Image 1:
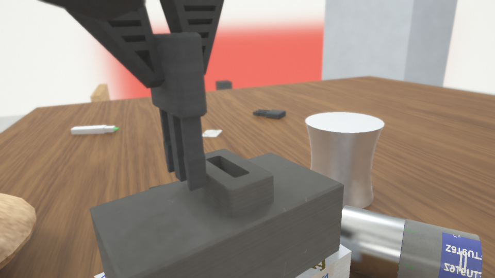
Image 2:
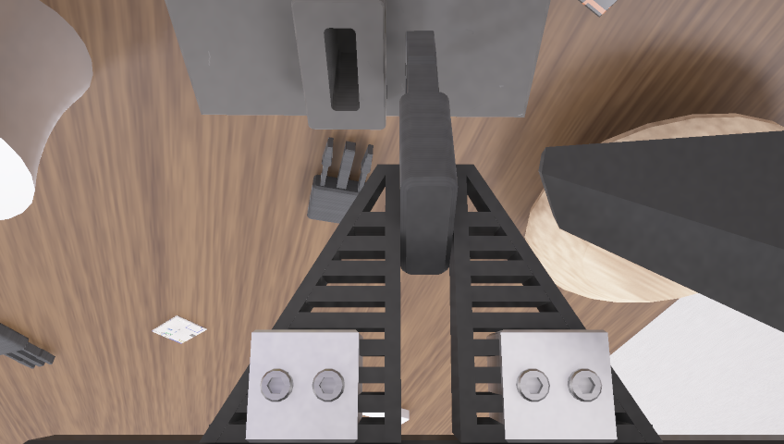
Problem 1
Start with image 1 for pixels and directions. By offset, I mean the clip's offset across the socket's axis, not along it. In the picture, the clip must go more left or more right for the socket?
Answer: More right

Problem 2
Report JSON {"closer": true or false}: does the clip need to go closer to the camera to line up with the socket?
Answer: {"closer": false}
